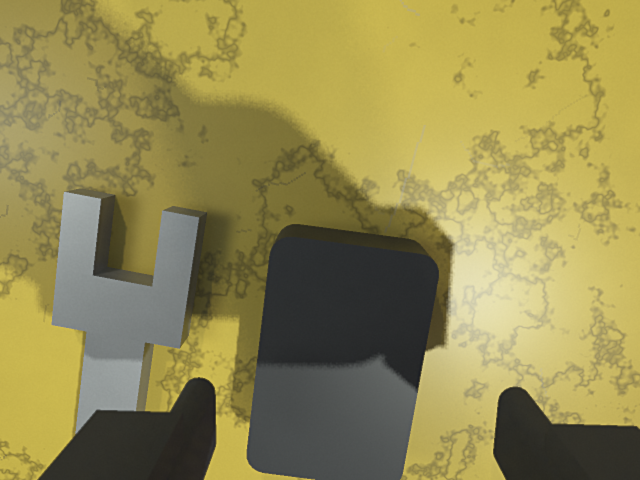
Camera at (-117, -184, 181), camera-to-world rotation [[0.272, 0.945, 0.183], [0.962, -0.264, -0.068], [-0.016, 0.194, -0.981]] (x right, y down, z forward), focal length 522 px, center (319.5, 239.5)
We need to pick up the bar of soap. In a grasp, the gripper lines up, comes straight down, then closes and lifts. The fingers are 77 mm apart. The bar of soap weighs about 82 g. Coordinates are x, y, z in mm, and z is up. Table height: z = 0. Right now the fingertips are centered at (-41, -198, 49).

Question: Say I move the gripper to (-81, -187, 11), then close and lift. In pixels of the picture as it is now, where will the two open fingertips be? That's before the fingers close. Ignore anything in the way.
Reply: (233, 244) and (465, 250)

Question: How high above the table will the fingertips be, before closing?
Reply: 11 mm

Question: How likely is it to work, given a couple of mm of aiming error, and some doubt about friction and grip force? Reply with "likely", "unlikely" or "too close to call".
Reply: likely

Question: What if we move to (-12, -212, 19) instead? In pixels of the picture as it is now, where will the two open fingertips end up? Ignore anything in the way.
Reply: (220, 455) and (444, 462)

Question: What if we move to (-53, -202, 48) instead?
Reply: (188, 382) and (468, 390)

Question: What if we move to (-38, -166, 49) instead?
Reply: (328, 397) and (612, 406)
